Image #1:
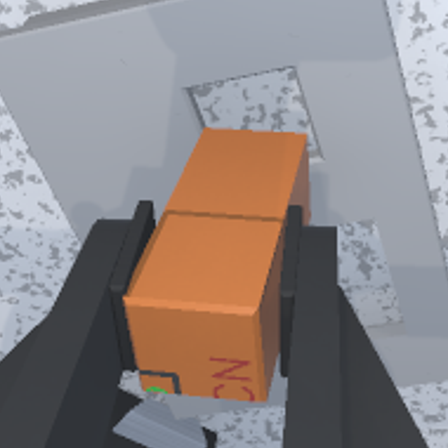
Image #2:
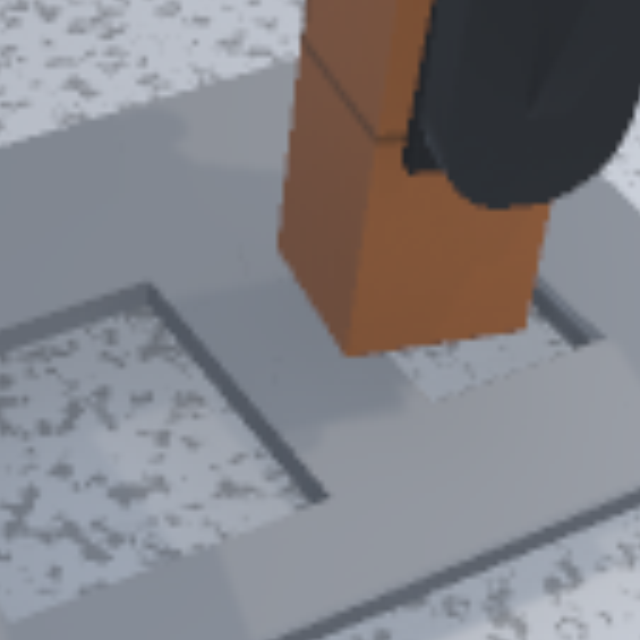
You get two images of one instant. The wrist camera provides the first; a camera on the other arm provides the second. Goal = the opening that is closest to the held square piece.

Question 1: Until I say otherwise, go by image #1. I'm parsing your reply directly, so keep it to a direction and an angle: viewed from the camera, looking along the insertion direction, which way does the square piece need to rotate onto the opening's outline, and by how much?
counterclockwise 13°

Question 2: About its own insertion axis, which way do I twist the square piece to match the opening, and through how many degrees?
Counterclockwise, through 13 degrees.

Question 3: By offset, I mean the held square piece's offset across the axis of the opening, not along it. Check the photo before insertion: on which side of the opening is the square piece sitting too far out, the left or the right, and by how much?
The right, 2 mm

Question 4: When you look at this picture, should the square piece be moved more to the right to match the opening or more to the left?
left

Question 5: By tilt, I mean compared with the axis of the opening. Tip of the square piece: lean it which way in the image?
Left

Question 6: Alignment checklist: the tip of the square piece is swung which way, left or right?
right

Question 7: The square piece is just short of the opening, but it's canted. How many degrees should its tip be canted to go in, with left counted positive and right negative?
+6°

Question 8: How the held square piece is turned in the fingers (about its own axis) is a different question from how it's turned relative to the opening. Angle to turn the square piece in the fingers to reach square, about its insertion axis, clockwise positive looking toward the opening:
+3°

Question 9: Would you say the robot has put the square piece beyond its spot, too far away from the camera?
Yes
